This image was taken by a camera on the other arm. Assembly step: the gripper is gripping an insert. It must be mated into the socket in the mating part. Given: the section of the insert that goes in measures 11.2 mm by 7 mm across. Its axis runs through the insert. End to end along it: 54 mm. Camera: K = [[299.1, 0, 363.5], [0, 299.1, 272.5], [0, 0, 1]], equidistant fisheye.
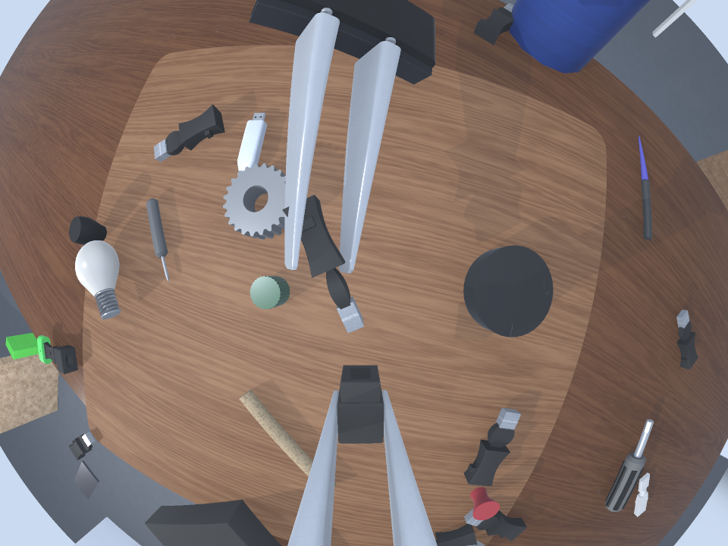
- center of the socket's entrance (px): [360, 372]
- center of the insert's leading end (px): [356, 326]
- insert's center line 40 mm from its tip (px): [315, 236]
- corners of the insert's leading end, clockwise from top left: [348, 325], [363, 319], [363, 326], [348, 333]
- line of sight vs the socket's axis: 68°
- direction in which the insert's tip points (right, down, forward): [0.40, 0.91, 0.11]
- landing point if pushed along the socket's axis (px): [356, 370]
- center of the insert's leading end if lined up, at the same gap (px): [359, 328]

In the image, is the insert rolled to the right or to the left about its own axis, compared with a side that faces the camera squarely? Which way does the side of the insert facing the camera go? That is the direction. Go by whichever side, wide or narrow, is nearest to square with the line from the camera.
left

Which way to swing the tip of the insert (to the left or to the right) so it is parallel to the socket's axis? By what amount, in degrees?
left, 23°

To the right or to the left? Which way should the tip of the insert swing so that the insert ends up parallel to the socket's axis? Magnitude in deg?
left, 23°

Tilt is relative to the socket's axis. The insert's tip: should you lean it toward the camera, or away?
toward

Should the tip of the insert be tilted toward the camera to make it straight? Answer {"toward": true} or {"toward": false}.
{"toward": true}

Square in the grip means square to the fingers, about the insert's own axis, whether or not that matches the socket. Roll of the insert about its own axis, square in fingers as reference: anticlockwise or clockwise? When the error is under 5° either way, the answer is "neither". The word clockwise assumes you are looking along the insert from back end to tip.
clockwise

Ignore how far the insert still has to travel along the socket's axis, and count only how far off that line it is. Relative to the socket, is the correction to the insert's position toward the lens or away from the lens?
Toward the lens
